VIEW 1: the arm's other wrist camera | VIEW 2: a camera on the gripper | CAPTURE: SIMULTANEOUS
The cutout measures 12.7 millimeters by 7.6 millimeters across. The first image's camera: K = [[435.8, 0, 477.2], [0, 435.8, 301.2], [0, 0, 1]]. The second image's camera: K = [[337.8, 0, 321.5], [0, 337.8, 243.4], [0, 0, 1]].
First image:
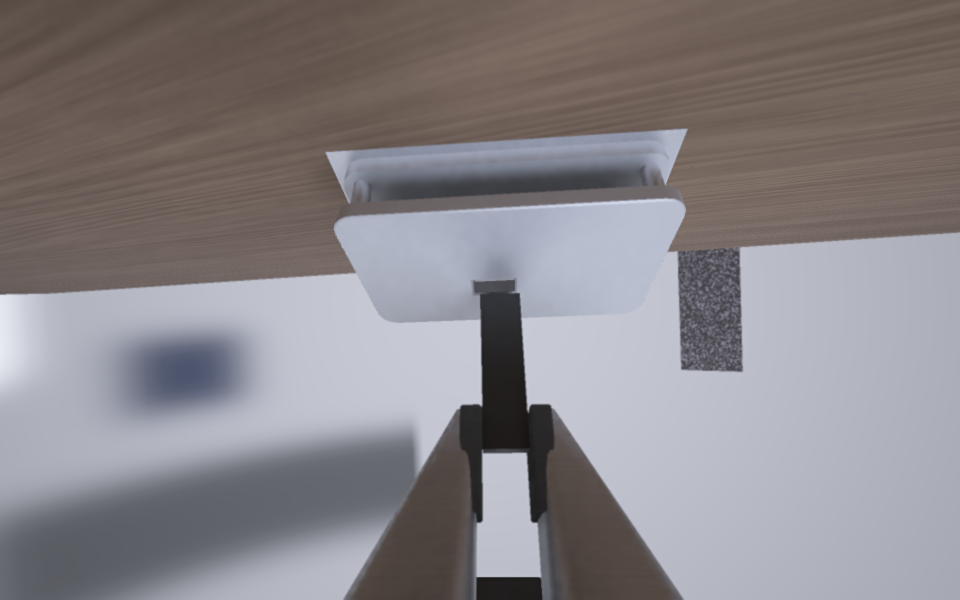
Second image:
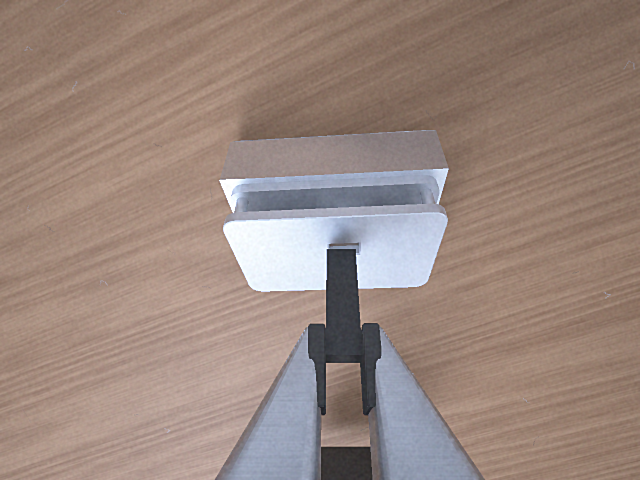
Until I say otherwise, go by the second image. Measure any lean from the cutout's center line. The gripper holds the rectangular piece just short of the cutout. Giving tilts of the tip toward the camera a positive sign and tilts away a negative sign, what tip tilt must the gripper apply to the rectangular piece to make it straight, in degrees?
+3.5°
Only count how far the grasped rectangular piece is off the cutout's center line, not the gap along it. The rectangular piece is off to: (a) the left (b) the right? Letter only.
a
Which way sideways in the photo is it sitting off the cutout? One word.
left
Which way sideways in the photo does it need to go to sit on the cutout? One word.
right
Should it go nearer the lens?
No
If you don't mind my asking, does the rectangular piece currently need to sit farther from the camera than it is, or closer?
farther
